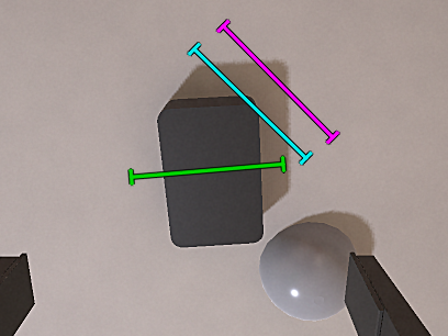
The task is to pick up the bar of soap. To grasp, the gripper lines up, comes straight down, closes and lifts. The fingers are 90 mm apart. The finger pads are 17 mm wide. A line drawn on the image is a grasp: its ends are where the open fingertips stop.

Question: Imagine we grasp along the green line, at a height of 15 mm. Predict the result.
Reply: It's held firmly, and lifts cleanly.
